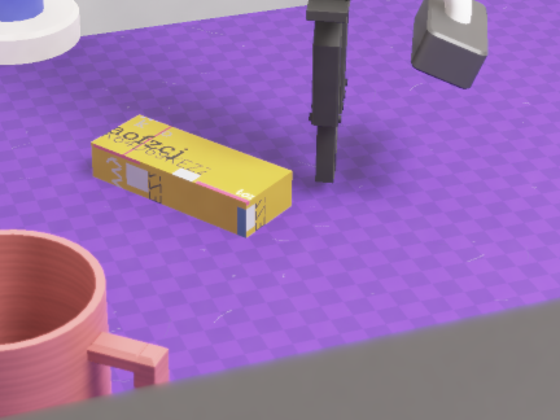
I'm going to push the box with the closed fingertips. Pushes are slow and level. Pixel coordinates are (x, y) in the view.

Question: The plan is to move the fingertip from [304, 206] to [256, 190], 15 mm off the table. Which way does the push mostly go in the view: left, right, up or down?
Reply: left

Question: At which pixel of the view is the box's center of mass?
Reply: [190, 173]

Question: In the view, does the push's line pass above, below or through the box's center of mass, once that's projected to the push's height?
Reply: Through it

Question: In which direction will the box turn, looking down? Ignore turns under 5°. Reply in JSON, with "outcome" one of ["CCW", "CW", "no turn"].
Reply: {"outcome": "no turn"}
